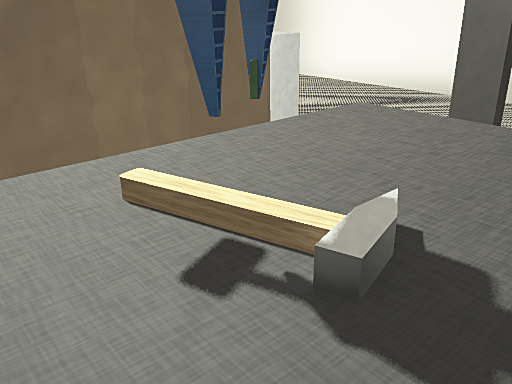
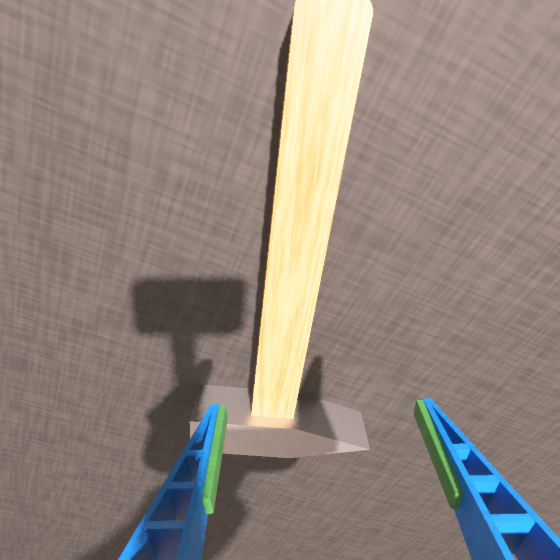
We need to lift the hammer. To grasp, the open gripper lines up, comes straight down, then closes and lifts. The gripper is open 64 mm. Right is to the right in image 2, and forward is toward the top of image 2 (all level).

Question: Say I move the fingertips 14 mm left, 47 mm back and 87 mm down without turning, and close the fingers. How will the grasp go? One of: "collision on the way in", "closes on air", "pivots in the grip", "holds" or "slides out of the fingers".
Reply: pivots in the grip

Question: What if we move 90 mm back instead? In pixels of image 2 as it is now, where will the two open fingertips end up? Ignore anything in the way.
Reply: [241, 540] and [377, 537]

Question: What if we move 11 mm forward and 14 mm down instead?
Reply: [229, 357] and [406, 352]
